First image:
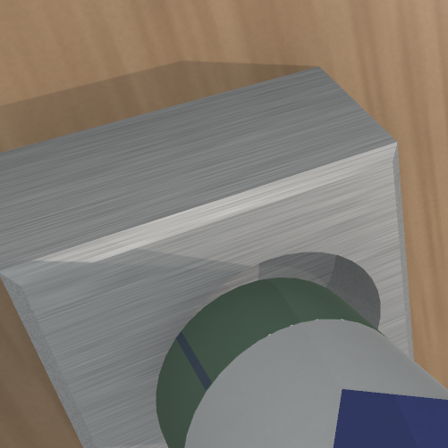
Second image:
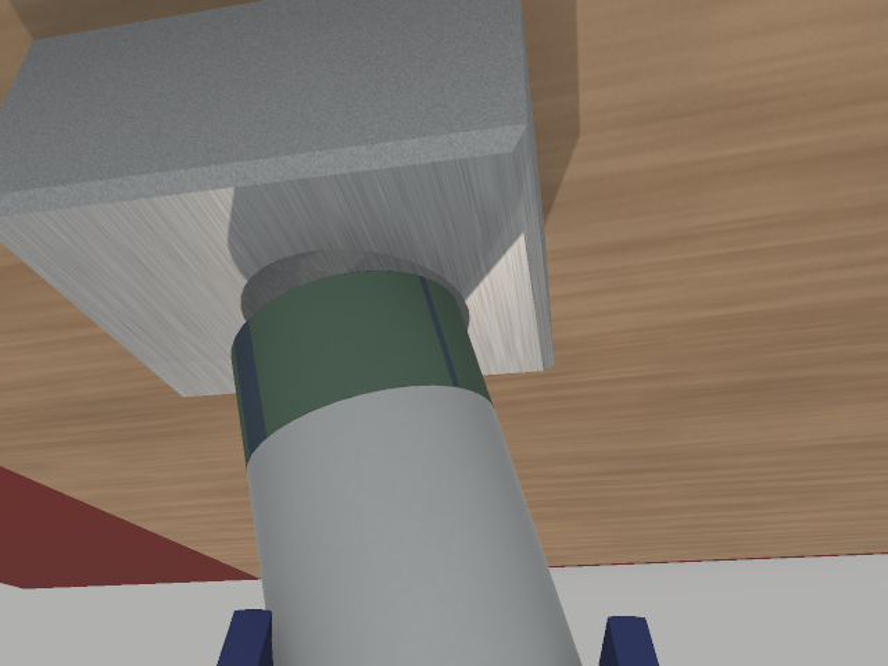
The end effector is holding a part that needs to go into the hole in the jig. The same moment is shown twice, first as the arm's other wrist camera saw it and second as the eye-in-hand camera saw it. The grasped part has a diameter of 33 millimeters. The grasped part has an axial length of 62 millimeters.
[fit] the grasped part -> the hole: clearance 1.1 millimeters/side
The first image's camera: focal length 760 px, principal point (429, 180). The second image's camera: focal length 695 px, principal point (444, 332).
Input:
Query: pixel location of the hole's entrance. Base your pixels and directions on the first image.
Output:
(283, 342)
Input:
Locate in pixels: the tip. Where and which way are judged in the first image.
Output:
(267, 378)
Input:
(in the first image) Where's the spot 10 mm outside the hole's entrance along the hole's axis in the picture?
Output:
(306, 383)
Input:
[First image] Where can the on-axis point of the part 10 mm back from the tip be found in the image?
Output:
(289, 409)
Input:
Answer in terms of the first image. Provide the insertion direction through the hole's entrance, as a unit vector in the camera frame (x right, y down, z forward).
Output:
[-0.49, -0.48, 0.73]
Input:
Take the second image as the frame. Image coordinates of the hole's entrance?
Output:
(356, 318)
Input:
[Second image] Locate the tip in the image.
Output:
(349, 340)
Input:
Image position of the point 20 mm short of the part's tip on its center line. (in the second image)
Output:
(380, 468)
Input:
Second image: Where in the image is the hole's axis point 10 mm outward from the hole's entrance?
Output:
(351, 376)
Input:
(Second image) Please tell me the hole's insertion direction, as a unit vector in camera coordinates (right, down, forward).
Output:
[0.02, -0.86, 0.51]
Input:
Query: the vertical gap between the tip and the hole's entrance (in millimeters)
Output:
6.9
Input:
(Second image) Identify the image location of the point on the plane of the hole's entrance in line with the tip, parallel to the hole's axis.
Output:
(353, 300)
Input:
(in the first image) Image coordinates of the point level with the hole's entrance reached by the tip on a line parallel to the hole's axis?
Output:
(252, 350)
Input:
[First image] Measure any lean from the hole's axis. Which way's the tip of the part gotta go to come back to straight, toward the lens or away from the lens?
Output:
Toward
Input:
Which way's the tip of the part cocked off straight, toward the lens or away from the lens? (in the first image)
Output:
Away
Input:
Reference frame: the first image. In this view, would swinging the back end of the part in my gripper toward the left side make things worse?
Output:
No
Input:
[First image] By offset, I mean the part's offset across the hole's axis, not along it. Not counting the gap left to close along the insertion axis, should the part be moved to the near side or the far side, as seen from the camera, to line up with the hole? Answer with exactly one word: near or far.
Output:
far
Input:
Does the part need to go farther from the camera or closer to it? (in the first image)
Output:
Farther from the camera, by 1.9 mm.
